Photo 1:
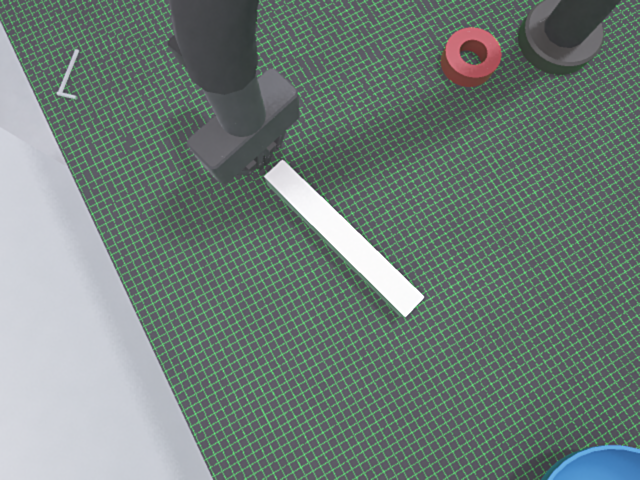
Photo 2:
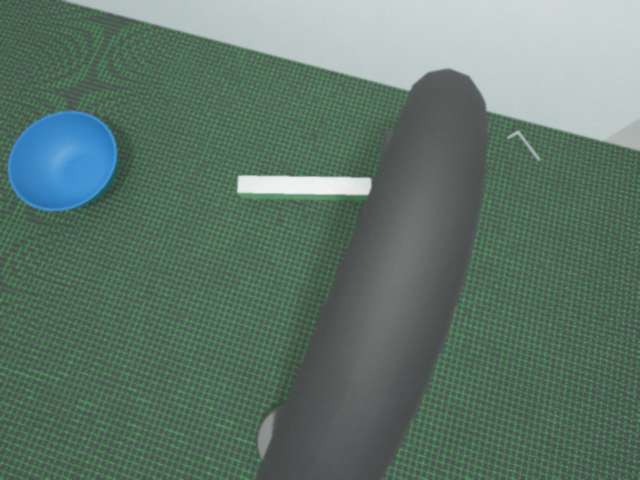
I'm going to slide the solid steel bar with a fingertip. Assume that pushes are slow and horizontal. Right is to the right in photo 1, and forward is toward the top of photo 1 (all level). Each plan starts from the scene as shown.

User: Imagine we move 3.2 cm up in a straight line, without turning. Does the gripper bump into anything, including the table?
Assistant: No

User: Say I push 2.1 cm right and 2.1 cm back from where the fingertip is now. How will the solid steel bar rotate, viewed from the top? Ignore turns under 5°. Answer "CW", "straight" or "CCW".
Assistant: straight

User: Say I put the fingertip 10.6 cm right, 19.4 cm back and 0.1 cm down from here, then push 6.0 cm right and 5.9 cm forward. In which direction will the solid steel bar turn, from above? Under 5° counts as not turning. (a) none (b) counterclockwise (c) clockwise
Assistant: b
